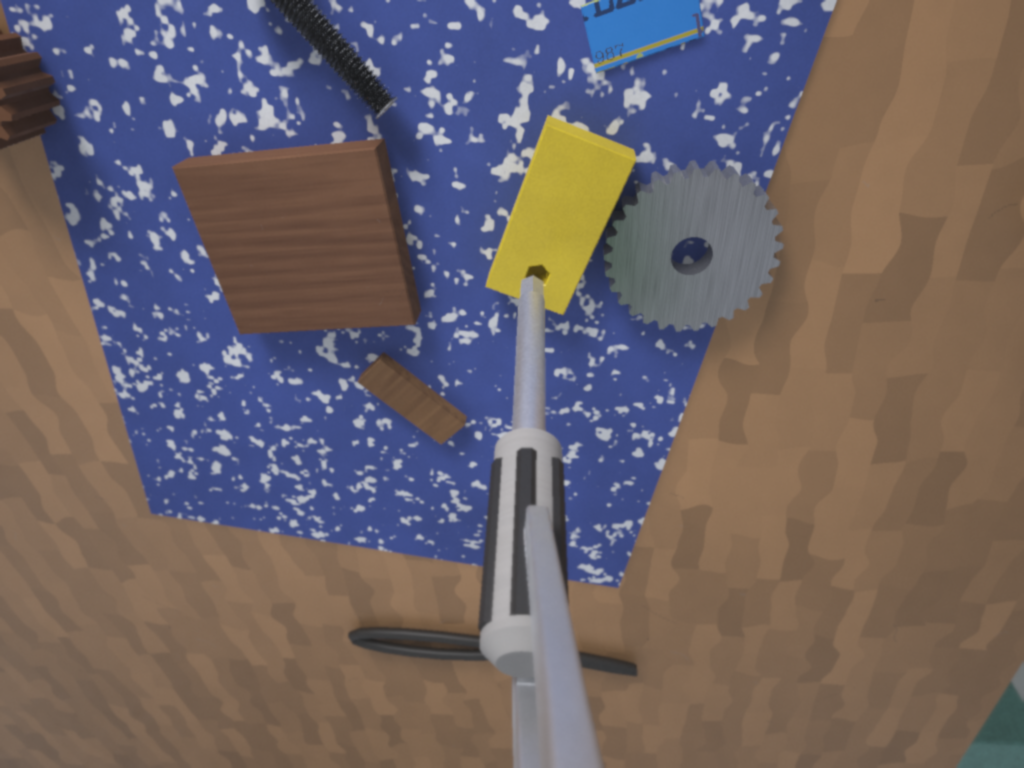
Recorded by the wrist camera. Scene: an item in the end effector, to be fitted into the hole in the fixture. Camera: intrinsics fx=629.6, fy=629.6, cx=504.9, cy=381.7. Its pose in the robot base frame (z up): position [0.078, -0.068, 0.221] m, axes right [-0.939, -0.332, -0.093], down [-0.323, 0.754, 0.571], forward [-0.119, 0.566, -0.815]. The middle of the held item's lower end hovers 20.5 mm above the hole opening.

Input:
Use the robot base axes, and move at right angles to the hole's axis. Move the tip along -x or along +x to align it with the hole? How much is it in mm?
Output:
-x, 2.9 mm
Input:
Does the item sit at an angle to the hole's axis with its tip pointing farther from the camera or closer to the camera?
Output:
Closer
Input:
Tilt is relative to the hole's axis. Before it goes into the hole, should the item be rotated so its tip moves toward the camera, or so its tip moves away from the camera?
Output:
It should be rotated so its tip moves away from the camera.
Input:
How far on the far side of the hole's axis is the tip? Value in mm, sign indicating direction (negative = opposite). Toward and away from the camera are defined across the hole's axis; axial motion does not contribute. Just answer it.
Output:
-6.1
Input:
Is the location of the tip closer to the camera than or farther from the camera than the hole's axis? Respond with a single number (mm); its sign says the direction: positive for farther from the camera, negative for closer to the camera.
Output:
-6.1
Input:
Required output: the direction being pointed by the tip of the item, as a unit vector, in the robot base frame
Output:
[0.08, -0.07, -0.99]
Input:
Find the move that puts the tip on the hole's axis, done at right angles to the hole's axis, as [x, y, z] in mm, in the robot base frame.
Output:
[-2.9, 5.5, 0.0]
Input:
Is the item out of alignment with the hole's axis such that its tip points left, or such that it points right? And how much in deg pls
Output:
Left, 3.3°
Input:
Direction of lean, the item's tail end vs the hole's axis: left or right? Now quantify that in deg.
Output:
Right, 3.3°
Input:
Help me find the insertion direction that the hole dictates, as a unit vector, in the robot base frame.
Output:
[0.00, 0.00, -1.00]
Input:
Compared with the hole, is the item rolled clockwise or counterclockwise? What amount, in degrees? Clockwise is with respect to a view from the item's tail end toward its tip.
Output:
Counterclockwise, 15.0°
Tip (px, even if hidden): (532, 285)
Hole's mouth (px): (537, 276)
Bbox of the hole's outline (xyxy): [525, 265, 549, 286]
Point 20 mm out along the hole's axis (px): (534, 301)
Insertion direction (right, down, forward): [0.09, -0.57, 0.82]
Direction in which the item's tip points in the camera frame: [0.04, -0.65, 0.76]
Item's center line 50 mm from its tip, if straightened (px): (520, 370)
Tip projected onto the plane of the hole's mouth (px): (535, 259)
